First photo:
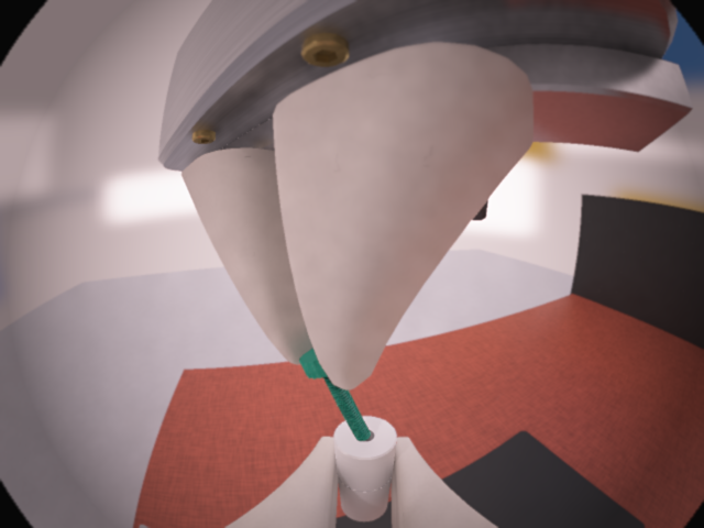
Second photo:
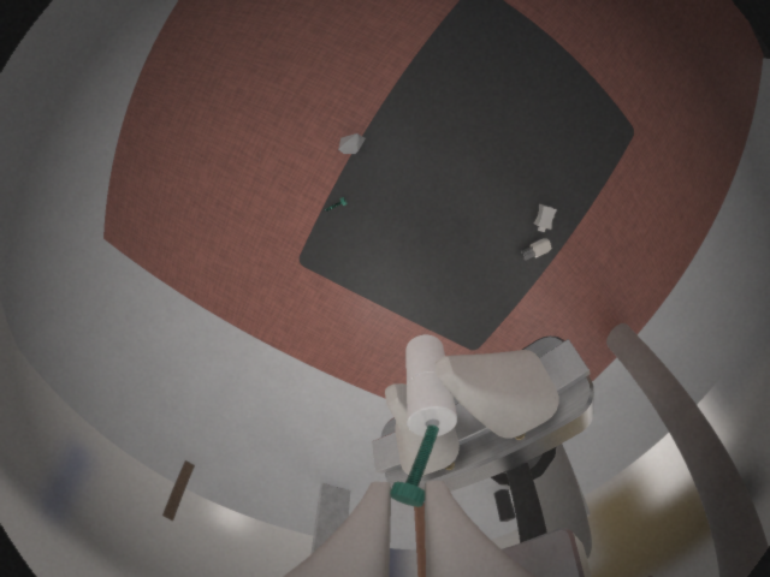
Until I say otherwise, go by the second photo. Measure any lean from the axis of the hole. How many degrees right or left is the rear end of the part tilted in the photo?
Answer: 21.2° left.
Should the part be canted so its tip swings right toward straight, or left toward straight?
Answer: Left
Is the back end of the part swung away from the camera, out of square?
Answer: Yes
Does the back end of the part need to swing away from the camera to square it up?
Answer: No
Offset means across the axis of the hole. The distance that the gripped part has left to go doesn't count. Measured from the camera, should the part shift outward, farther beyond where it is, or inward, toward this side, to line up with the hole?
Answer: Inward
